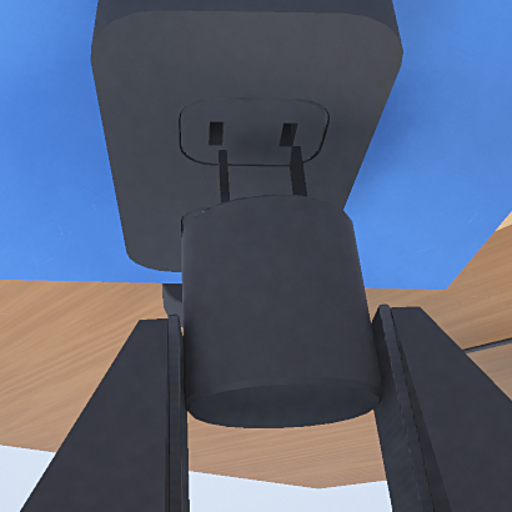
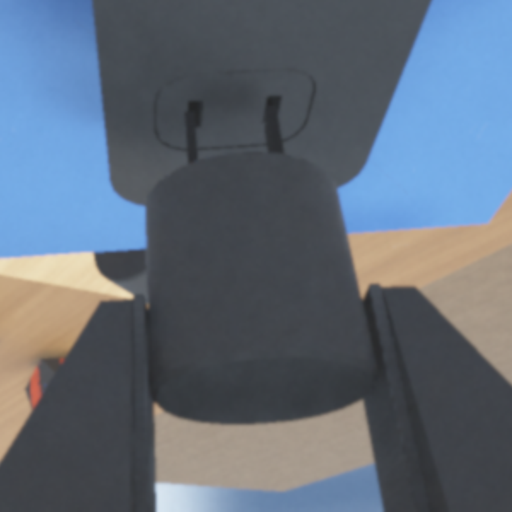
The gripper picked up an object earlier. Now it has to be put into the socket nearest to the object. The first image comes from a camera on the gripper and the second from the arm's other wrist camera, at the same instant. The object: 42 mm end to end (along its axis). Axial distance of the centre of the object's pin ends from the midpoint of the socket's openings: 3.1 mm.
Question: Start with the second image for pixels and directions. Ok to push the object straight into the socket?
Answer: Not yet. Tilt the object's tail end 2° to the right, pivoting on its leading end. Twist it 3° clockwise, as seen from its tail end. Shift the object 0.8 mm to the right and 2.5 mm further from the camera. Then guide it straight in.

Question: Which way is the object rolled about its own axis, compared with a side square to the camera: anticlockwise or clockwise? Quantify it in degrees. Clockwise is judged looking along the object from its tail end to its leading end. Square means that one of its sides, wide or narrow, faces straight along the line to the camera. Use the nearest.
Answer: clockwise, 5°
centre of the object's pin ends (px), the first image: [258, 156]
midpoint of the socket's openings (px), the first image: [252, 134]
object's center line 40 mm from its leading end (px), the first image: [281, 391]
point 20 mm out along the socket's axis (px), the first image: [255, 236]
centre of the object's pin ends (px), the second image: [229, 119]
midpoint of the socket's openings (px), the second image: [233, 112]
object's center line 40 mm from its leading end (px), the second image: [261, 375]
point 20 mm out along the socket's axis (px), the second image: [253, 219]
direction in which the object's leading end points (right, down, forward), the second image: [-0.03, -0.78, 0.62]
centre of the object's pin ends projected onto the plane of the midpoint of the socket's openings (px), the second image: [227, 103]
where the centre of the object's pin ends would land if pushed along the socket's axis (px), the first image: [257, 142]

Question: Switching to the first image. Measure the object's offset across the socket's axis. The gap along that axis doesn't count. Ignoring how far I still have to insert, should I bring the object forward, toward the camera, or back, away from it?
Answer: I should bring it forward.
